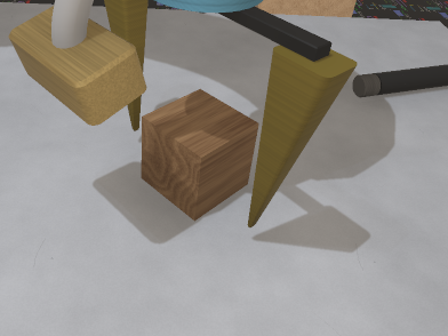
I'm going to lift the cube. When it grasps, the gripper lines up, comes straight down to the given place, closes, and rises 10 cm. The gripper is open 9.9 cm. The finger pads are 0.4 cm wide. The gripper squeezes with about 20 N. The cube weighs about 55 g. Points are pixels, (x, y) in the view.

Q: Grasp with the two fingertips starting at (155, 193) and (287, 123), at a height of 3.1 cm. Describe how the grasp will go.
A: It's held firmly, and lifts cleanly.
